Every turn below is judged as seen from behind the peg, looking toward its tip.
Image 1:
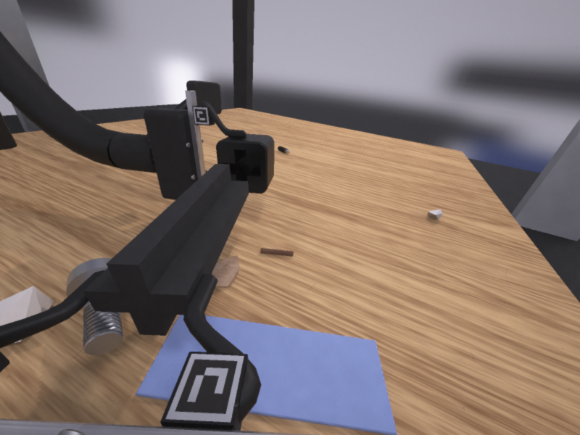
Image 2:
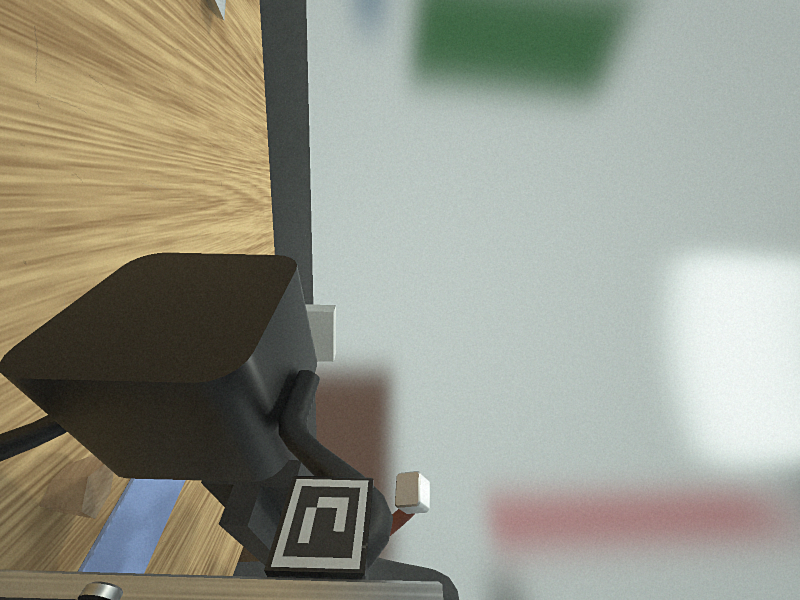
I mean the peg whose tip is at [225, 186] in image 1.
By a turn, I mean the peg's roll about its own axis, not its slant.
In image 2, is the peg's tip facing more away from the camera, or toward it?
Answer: Toward
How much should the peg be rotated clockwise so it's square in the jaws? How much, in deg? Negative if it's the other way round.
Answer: 0
